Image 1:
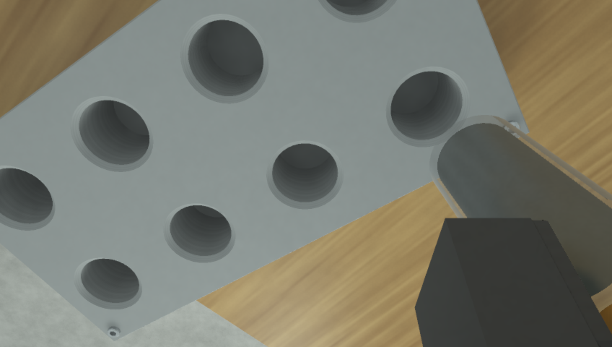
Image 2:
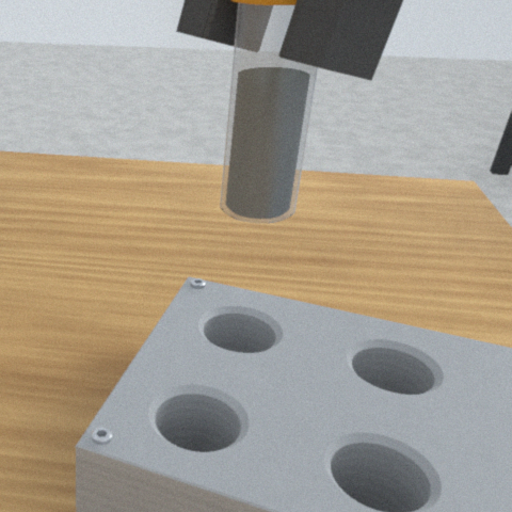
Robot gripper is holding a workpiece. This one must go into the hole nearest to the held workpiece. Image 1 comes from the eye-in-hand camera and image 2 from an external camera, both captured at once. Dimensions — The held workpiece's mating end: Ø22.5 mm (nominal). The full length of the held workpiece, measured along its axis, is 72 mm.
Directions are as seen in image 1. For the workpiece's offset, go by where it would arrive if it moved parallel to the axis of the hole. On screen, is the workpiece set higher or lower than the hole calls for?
higher

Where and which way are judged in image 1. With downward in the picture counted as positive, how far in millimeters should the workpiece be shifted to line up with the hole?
+2.3 mm

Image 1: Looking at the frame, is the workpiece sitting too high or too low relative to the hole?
Too high

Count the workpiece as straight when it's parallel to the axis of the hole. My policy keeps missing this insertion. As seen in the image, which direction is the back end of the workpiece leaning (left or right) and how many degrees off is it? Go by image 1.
Right, 2 degrees

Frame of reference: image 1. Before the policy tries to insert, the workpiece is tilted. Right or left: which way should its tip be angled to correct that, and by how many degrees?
Right, 2 degrees

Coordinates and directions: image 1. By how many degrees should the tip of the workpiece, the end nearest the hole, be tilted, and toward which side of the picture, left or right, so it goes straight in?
2° to the right

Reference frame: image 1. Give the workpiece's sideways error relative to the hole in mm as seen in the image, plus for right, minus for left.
-0.9 mm

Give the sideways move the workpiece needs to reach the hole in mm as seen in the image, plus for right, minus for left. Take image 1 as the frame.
+0.9 mm

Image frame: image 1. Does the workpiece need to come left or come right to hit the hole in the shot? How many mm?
Right, 0.9 mm
